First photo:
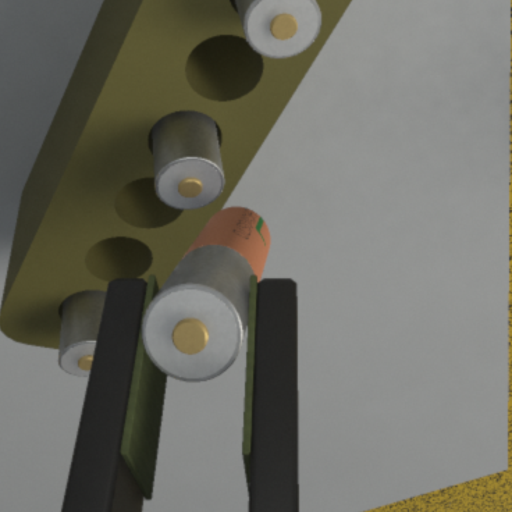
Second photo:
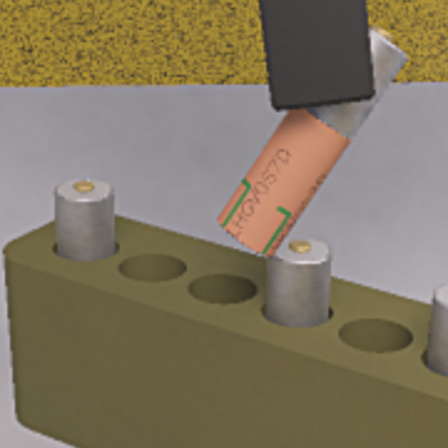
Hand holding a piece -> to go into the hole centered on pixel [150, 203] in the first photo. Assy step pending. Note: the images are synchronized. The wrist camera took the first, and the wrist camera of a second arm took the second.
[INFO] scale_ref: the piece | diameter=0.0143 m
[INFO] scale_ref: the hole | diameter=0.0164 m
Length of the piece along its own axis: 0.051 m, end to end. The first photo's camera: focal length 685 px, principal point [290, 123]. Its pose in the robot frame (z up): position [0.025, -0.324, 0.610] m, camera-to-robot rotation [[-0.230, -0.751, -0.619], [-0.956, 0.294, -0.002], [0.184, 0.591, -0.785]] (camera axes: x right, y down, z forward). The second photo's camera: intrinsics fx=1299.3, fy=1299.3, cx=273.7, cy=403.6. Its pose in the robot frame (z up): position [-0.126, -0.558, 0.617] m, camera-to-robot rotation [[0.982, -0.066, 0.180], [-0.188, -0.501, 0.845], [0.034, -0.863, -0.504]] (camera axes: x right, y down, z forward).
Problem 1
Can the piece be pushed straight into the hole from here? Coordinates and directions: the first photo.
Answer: Not yet. Tilt the piece's back end 12 degrees to the right and 32 degrees away from the viewer, pivoting on its tip. Move the piece 18 mm to the left and 6 mm away from the viewer. Then guide it straight in.
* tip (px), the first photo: [237, 239]
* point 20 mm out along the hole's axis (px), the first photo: [152, 267]
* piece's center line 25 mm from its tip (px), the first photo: [218, 276]
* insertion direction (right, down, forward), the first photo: [-0.18, -0.59, 0.79]
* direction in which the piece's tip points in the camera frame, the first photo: [0.05, -0.10, 0.99]
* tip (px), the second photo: [244, 238]
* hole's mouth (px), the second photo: [222, 288]
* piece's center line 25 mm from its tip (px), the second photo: [310, 139]
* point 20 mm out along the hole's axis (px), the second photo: [223, 208]
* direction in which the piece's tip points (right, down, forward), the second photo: [-0.56, 0.79, 0.25]
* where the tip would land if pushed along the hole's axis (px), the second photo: [241, 325]
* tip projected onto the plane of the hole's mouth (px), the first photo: [226, 175]

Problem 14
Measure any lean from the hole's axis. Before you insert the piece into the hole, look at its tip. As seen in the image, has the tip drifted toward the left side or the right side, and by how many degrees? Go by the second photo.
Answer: The left side, 32 degrees

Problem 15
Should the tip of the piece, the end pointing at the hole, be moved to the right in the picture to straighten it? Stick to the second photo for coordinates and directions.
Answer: Yes
